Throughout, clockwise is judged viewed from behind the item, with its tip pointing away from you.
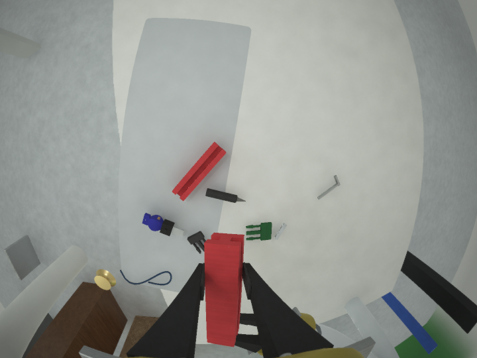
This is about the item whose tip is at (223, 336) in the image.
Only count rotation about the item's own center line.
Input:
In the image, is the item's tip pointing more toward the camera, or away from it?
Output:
away
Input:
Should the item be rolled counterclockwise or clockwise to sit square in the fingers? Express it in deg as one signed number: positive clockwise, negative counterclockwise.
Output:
-15.2
